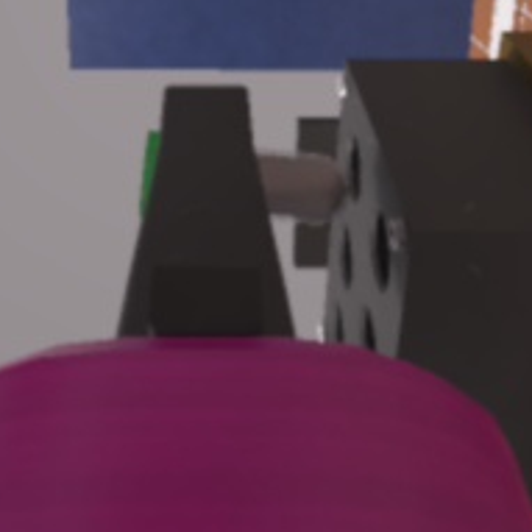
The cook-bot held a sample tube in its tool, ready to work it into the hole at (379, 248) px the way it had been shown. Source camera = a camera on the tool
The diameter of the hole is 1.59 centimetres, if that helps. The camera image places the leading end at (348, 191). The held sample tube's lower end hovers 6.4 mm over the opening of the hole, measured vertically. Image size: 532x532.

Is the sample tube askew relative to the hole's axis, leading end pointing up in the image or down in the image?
down

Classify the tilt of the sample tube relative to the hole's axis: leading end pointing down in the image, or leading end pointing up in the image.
down

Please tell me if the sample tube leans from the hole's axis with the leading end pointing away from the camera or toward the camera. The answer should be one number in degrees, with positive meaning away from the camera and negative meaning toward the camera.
3.2

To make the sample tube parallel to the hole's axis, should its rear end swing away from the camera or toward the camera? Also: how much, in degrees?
away, 3.2°

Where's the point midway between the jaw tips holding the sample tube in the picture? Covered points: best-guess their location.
(206, 157)

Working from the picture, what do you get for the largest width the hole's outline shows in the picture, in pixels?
78 px

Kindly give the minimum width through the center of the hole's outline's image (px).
17 px

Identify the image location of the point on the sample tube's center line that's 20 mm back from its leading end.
(258, 183)

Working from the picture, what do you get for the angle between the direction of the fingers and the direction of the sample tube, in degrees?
91.5°

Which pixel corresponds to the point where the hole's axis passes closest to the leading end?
(349, 248)

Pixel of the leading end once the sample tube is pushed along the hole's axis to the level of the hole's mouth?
(377, 191)
